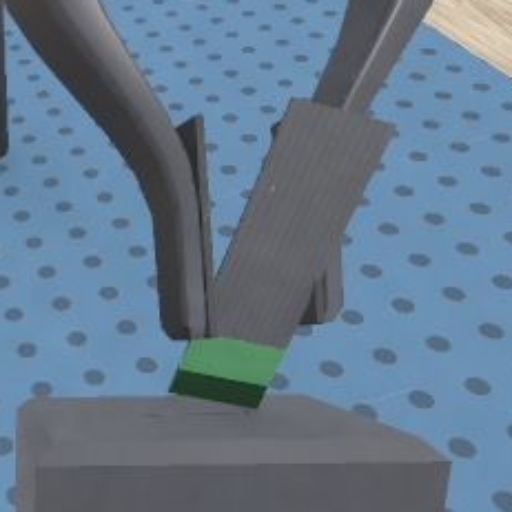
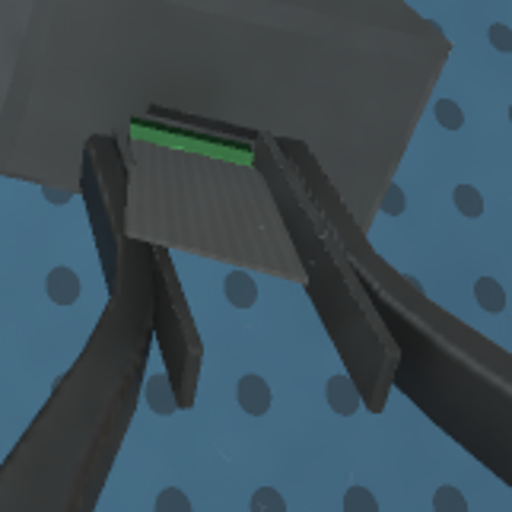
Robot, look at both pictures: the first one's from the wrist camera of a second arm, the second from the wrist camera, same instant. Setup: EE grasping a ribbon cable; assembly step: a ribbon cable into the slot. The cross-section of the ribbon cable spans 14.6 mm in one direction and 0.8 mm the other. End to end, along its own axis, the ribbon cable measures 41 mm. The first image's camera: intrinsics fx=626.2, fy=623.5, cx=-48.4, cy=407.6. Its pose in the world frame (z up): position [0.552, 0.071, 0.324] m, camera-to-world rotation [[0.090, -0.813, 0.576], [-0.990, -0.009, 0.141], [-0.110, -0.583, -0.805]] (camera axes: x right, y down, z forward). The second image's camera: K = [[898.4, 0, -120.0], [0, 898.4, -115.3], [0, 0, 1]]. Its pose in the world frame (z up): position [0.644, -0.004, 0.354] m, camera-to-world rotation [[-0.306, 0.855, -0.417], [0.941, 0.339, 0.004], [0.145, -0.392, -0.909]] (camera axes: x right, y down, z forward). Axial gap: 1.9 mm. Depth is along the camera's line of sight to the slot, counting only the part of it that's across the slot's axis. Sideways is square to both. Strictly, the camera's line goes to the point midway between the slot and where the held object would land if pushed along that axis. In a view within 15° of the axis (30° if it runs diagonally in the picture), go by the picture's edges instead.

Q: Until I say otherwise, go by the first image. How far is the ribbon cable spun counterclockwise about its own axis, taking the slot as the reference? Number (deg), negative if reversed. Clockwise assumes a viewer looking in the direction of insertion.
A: 6
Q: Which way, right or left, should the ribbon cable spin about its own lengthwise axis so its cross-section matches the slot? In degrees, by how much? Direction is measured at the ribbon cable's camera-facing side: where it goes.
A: left, 6 deg
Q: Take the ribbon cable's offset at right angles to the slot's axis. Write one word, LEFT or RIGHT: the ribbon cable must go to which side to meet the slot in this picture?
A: LEFT
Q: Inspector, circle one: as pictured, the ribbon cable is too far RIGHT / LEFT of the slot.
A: Right
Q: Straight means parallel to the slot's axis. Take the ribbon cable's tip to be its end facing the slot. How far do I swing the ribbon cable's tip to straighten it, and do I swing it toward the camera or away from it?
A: 8°, toward the camera
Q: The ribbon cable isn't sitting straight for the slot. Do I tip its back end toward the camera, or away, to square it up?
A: Away
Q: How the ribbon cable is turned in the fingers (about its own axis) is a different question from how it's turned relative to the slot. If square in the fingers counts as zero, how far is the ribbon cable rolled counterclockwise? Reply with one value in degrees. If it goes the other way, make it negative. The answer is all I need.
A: -9
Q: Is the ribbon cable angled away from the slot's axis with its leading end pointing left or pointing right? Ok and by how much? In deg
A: left, 18 deg
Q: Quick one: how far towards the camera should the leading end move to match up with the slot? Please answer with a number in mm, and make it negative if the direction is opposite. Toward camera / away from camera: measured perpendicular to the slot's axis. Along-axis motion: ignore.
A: 1.7
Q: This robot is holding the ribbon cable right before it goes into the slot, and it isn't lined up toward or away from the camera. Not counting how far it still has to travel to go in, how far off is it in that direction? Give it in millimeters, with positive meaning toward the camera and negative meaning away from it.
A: -1.7 mm
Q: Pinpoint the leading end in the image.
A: (212, 400)
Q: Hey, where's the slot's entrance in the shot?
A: (195, 413)
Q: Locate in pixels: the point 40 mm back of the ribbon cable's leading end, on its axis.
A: (340, 120)
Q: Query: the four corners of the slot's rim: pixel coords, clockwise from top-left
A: (143, 413), (244, 411), (248, 413), (146, 415)
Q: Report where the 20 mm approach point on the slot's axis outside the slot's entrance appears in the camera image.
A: (204, 280)
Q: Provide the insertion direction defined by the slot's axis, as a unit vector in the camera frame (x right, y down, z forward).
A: [0.02, 0.98, 0.22]
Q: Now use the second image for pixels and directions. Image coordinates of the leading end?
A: (188, 133)
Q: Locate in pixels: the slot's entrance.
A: (207, 124)
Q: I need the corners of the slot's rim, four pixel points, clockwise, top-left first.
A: (151, 105), (268, 134), (264, 144), (148, 115)
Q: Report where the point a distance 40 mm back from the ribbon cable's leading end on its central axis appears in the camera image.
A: (213, 252)
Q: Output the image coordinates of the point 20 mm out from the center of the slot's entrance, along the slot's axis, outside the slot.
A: (254, 223)
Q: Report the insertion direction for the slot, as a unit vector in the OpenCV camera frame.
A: [0.10, -0.28, 0.96]
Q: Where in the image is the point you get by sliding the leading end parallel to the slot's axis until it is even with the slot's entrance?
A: (185, 125)
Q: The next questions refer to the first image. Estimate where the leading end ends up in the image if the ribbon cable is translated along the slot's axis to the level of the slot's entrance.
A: (211, 411)
